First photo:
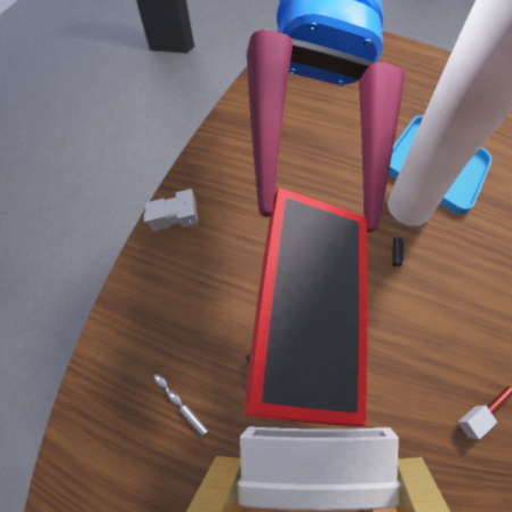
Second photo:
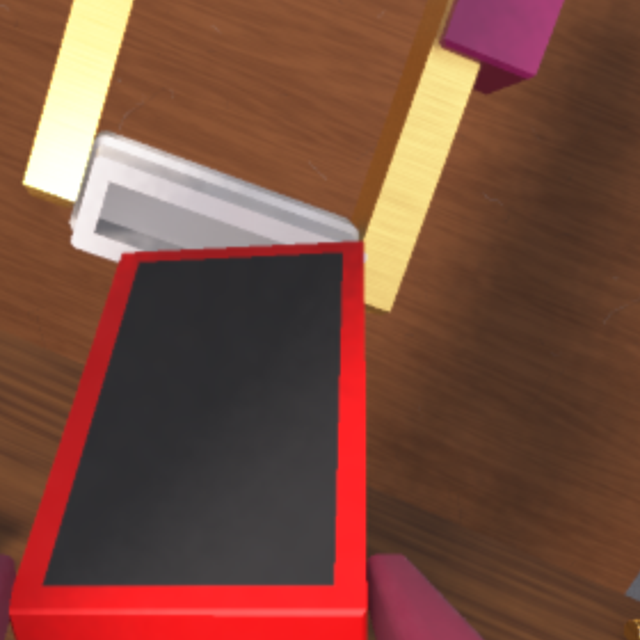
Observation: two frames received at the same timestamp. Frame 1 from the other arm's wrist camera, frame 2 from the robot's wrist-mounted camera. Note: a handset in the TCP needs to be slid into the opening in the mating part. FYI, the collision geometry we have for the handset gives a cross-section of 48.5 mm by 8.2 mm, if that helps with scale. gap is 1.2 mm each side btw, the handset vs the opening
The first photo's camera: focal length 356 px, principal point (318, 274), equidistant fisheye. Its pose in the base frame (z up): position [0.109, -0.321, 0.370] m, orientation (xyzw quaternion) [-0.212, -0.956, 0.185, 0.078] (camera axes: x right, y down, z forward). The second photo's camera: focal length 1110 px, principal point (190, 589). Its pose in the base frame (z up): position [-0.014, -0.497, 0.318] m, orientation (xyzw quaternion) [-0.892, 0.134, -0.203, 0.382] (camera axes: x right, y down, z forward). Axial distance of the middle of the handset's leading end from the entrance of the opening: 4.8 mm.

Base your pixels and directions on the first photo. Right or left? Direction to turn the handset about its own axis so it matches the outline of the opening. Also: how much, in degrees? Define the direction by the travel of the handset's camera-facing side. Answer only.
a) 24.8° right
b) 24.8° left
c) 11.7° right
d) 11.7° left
b

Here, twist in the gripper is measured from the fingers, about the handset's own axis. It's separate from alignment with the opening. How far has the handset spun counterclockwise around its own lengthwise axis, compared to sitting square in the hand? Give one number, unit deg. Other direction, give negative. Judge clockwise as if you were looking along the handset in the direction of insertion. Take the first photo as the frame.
6.2

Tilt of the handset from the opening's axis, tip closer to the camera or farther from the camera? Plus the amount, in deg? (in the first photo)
16.6° closer

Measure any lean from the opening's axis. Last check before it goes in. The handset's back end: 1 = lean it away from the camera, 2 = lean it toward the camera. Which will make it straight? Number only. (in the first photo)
2

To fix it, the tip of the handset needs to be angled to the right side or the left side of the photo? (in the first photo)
It needs to be angled to the right side.
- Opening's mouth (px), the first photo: (319, 434)
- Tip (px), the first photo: (307, 422)
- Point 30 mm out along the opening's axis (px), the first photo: (319, 358)
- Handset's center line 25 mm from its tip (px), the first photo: (310, 361)
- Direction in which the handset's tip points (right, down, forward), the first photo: [-0.05, 0.88, -0.47]
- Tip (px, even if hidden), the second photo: (243, 264)
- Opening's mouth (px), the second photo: (220, 249)
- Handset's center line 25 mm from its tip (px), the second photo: (232, 328)
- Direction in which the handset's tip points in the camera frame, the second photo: [0.11, -0.69, 0.72]
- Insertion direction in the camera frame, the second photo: [-0.03, -0.49, 0.87]
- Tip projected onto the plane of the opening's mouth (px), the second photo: (241, 259)
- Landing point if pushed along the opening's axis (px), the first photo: (306, 434)
